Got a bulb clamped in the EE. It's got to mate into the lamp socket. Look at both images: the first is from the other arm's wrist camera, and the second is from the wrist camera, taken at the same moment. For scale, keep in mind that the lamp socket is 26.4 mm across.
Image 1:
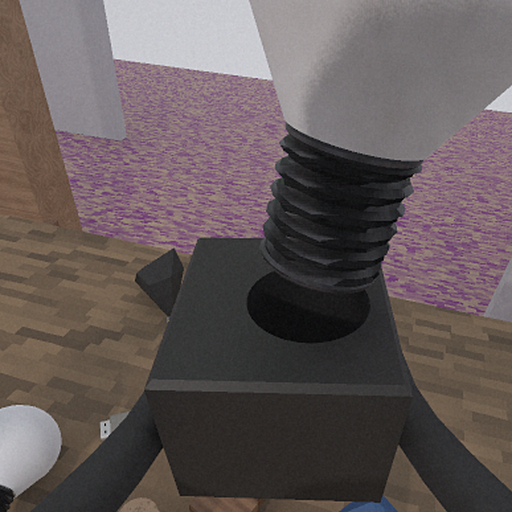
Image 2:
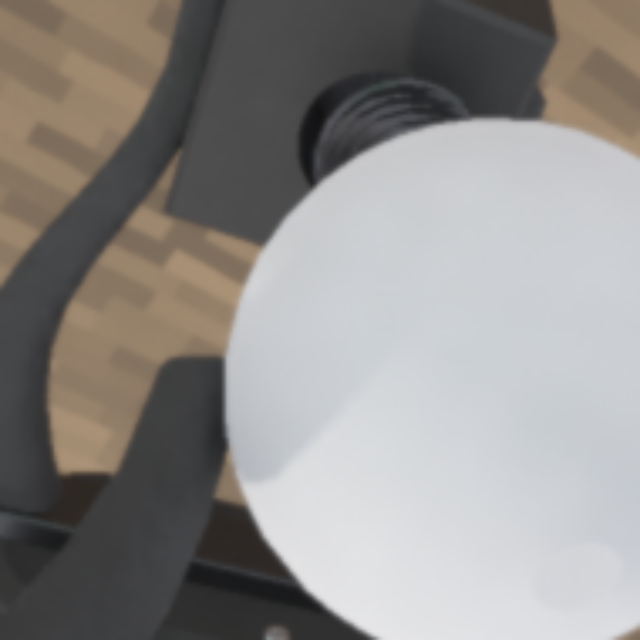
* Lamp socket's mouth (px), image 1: (308, 300)
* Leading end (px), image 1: (318, 261)
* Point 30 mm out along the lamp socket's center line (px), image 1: (314, 161)
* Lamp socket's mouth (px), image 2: (382, 152)
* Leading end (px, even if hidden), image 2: (400, 156)
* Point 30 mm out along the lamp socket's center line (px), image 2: (367, 247)
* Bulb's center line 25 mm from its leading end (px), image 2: (433, 235)
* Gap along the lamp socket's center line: 7.3 mm
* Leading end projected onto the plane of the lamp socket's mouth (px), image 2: (402, 136)
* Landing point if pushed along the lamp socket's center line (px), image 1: (316, 289)
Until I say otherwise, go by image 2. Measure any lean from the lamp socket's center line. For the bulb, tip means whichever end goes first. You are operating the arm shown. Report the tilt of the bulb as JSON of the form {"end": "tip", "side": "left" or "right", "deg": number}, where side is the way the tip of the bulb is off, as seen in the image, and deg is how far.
{"end": "tip", "side": "left", "deg": 13}
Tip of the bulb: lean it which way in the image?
Right
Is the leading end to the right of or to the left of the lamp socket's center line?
Right
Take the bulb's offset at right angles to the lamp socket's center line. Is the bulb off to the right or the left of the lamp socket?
It's off to the right.
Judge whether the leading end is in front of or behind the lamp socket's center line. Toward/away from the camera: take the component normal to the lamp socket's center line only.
In front
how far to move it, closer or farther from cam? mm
farther, 3.2 mm
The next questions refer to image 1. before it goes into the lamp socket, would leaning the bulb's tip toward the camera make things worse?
yes
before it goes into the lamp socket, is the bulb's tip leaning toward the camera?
yes
